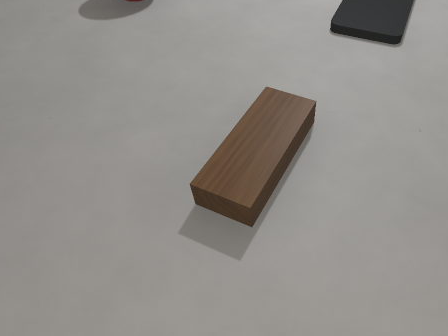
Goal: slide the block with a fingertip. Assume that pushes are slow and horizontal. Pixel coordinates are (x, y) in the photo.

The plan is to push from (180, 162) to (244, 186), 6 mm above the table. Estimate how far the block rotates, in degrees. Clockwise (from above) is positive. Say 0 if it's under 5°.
-31
